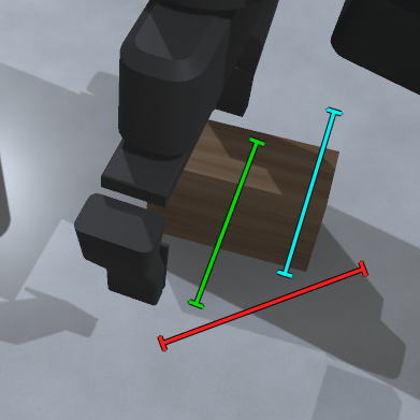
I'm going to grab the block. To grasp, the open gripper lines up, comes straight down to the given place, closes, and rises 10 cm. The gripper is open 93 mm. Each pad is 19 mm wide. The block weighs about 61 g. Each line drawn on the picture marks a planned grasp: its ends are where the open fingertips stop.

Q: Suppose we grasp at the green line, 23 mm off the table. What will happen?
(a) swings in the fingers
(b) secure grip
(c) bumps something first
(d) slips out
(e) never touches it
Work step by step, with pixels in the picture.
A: Open fingertips: (196, 304) and (257, 141)
Way in: clear.
The fingers overlap it by 22 mm from their tips.
Width at the pads: 30 mm
Once gripped, the pads press on it head-on.
Weight: about 61 g
Center of mass: (238, 191), 1 mm horizontally from the middle of where it's gripped
The pads can hold that.
Answer: b
